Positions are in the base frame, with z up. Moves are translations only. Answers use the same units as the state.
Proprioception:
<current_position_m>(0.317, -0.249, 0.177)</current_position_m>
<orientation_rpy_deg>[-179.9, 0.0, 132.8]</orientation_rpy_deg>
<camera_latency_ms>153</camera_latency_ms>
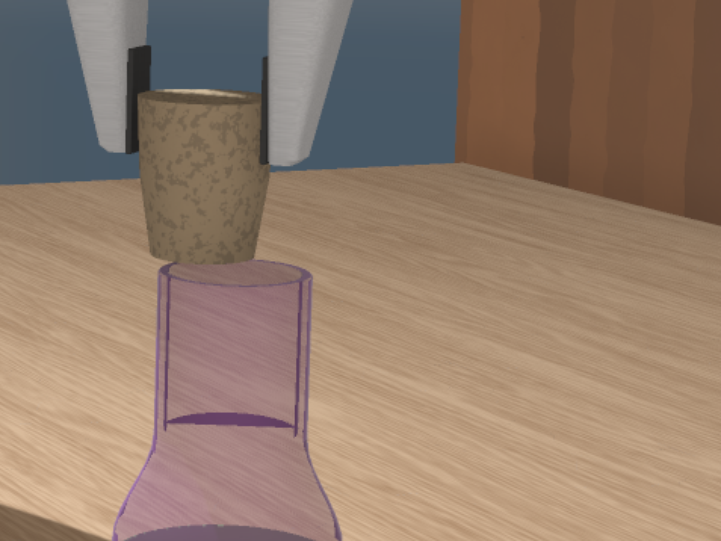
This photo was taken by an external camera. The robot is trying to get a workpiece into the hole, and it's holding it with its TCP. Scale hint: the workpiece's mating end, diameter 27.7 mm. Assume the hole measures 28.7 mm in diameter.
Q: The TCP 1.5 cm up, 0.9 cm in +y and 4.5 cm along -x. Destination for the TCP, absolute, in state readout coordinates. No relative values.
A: (0.272, -0.240, 0.192)
